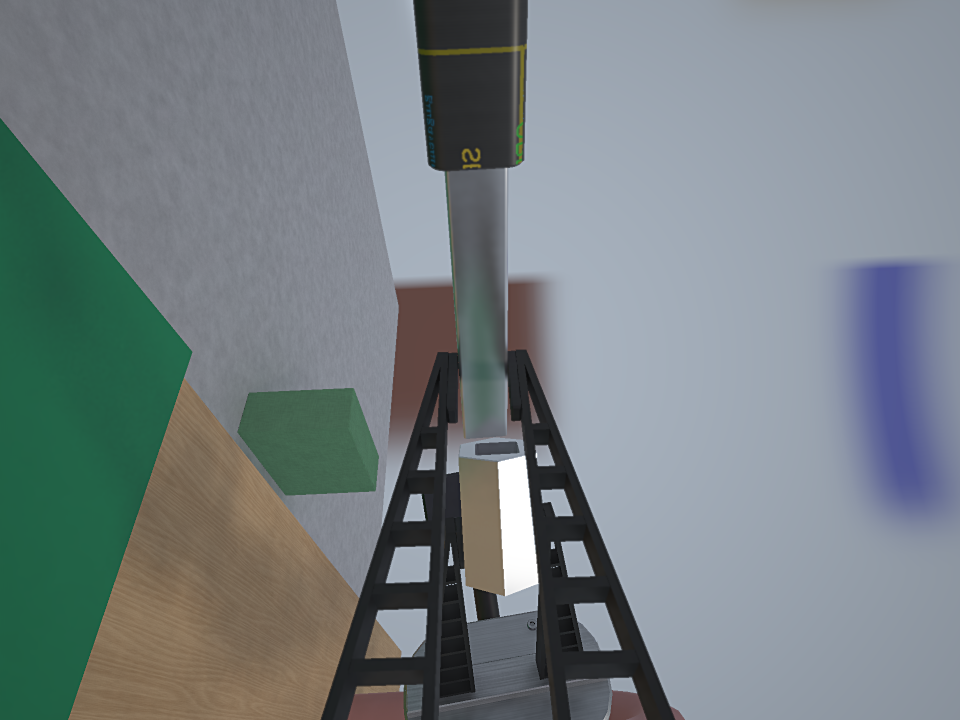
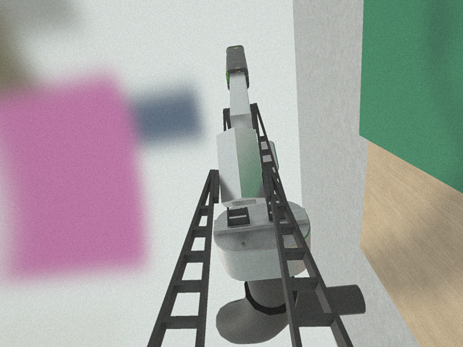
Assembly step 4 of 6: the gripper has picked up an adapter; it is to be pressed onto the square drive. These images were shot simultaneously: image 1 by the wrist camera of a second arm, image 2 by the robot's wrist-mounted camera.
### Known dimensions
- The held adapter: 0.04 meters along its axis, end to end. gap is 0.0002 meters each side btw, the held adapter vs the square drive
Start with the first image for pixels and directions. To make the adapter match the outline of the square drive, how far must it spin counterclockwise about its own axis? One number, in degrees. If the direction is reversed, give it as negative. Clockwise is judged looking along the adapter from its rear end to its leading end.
-3

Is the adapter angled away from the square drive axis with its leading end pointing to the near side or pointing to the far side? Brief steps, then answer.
Leading end at [496, 448]
30 mm back along its center line: [501, 542]
If it were straight, that would be at [497, 507]
The difference has a component of 44.0 px to the near side
At about 2.71 px/mm, that's 44.0 / 2.71 = 16.2 mm
Its rear end leans asin(16.2 / 30) = 33° that way, so its leading end points to the far side
So: Far side

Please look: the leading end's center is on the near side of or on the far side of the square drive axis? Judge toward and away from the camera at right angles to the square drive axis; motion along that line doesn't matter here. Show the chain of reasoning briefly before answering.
The first image: leading end at [496, 448], square drive at [483, 421]
The second image: leading end at [237, 137], square drive at [241, 124]
Let g be the gap along the axis, d the offset away from the first image's camera, and s the offset to the right in the first image
s ≈ 3.6 mm
In the first image it looks 8.0 mm out along the axis: 0.7 g - 0.72 d + 0.01 s = 8.0
In the second image it looks 7.3 mm out along the axis: 0.47 g - 0.88 d + 0.09 s = 7.3
Solving: g = 7.2 mm, d = -4.1 mm
So: Near side

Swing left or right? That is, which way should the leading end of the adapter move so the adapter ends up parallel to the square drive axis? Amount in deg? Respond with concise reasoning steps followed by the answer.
Leading end at [496, 448]
30 mm back along its center line: [501, 542]
If it were straight, that would be at [497, 507]
The difference has a component of 2.4 px right
At about 3.09 px/mm, that's 2.4 / 3.09 = 0.8 mm
Its rear end leans asin(0.8 / 30) = 2° that way, so its leading end points left
So: Right, 2 degrees

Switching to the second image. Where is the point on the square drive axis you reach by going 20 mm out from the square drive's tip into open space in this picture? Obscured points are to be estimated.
[242, 141]

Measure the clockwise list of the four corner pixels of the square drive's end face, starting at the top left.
[229, 115], [251, 113], [252, 132], [232, 134]

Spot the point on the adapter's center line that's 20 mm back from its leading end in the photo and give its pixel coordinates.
[240, 168]

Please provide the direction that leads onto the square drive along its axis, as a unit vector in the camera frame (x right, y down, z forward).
[-0.01, -0.63, 0.77]

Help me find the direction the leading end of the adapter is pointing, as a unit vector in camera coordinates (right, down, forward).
[-0.09, -0.95, 0.31]

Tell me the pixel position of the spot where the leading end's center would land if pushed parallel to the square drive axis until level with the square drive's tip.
[236, 130]

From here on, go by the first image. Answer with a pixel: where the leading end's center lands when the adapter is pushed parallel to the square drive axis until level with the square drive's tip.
[496, 431]
